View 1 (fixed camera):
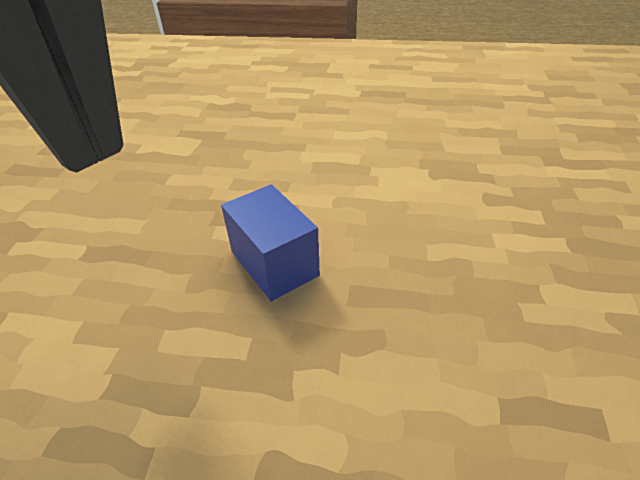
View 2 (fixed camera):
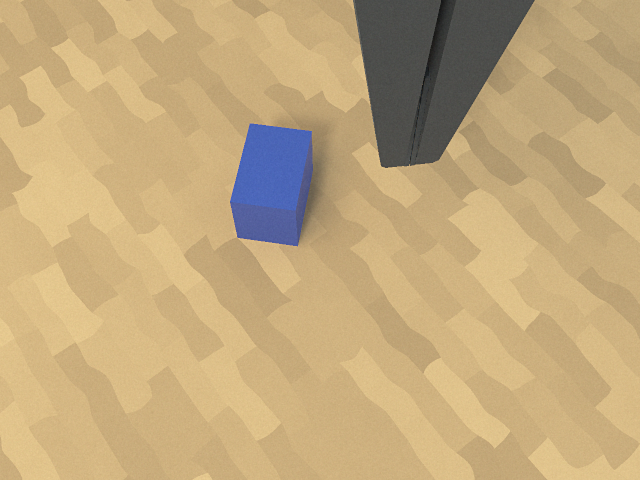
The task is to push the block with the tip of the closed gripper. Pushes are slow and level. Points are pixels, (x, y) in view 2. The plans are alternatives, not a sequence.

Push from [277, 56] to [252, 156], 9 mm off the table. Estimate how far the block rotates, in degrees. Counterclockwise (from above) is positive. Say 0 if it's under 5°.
11

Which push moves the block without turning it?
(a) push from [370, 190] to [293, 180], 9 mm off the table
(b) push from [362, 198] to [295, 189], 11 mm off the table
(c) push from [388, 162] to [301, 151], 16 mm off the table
(b)

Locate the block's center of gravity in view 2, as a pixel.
[274, 185]
